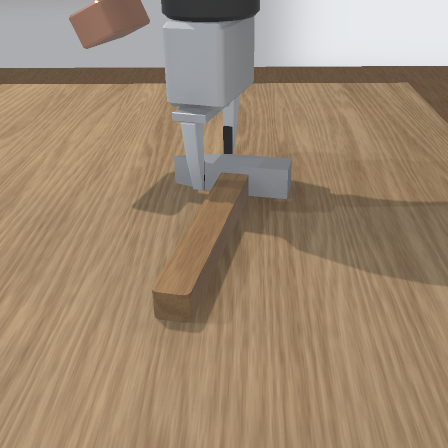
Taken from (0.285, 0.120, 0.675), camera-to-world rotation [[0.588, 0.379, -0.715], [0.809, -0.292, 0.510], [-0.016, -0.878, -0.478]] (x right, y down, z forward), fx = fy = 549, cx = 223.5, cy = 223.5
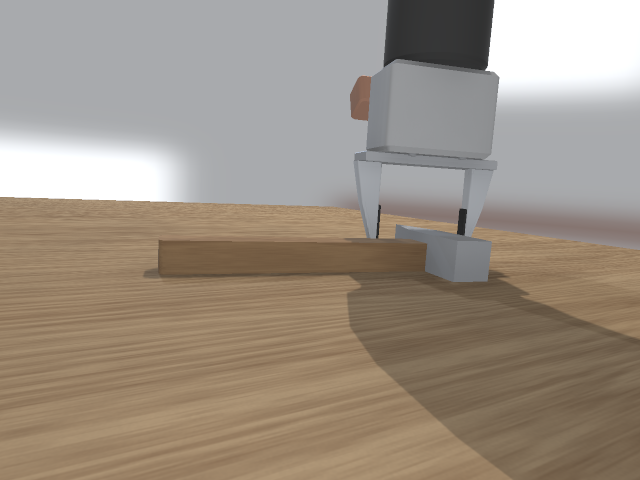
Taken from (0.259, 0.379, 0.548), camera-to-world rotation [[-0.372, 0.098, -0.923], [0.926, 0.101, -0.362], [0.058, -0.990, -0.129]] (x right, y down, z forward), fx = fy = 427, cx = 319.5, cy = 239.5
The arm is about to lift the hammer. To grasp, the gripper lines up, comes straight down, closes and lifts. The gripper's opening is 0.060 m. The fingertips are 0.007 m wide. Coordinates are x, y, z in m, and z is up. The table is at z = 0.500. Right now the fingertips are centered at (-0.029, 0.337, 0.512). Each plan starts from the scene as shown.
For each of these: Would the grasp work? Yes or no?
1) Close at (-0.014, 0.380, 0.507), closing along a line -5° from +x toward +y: No
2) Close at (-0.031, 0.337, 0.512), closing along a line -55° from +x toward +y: Yes
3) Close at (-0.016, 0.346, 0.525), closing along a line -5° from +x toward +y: No
